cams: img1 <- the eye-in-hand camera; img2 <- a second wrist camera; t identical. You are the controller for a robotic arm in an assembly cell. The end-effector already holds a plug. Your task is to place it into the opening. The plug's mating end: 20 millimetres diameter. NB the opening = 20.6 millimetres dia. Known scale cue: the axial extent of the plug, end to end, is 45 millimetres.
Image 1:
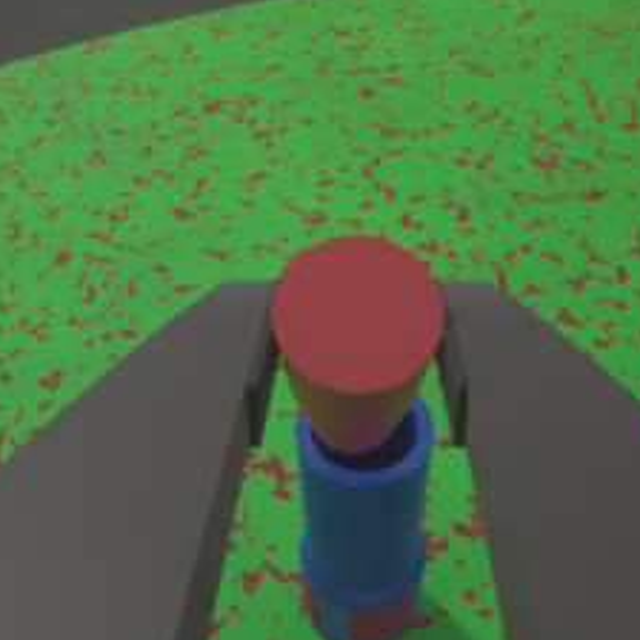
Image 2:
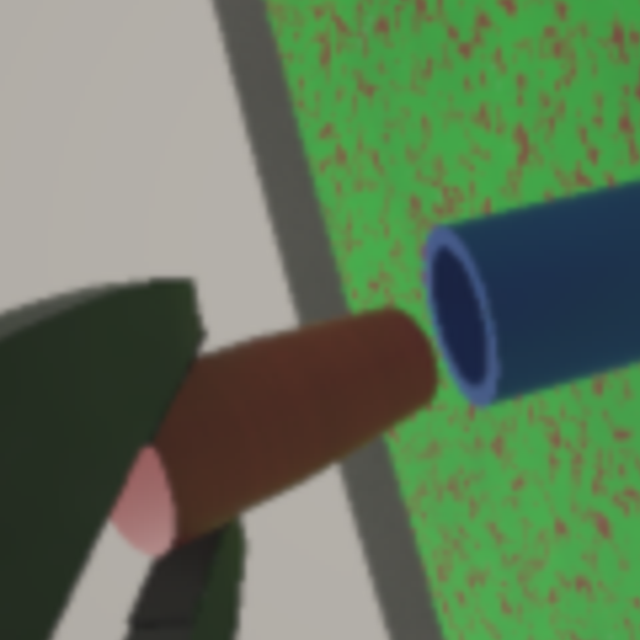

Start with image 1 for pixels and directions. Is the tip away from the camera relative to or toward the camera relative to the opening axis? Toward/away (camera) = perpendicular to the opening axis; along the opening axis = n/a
Toward
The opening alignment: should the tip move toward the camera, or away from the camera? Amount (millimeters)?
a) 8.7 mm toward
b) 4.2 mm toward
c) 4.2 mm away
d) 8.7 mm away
c
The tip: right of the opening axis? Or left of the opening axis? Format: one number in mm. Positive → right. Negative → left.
-2.1
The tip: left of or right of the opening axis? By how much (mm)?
Left, 2.1 mm
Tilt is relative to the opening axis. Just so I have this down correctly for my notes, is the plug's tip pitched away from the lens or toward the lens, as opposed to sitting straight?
Away
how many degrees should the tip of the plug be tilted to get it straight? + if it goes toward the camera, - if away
+21°
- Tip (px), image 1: (352, 411)
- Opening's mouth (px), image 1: (364, 427)
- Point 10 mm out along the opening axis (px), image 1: (365, 394)
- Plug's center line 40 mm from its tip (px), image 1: (357, 324)
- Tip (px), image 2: (401, 358)
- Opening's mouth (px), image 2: (458, 317)
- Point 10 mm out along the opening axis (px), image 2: (392, 334)
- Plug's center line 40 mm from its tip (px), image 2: (155, 460)
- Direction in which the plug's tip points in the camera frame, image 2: [0.71, -0.28, 0.64]
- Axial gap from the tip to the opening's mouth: 10.5 mm
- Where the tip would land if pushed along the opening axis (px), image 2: (472, 339)
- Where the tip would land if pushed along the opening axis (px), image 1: (353, 445)
